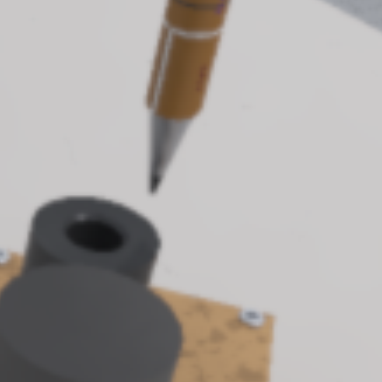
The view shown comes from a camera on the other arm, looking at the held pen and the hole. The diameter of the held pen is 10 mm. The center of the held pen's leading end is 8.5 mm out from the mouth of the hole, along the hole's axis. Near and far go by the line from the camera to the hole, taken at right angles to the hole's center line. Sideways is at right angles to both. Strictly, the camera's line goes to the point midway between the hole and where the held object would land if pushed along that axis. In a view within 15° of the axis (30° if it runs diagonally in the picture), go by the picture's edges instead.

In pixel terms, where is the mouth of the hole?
[95, 232]
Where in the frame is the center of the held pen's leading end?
[152, 193]
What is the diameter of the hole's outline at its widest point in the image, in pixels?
58 px
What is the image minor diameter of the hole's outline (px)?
32 px
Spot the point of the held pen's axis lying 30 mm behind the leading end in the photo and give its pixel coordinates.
[184, 57]
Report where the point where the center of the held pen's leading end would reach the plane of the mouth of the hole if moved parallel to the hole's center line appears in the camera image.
[141, 229]
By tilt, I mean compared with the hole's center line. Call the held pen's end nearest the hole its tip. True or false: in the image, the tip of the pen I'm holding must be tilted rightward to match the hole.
False
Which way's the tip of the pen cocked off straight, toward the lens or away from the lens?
Away
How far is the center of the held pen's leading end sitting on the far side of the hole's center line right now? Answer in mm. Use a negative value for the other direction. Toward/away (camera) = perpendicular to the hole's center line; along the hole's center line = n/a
+5
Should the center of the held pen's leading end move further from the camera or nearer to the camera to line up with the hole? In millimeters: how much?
nearer, 5 mm
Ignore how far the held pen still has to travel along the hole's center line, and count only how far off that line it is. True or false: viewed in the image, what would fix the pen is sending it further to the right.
False
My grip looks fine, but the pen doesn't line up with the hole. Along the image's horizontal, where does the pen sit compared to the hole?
To the right of it.
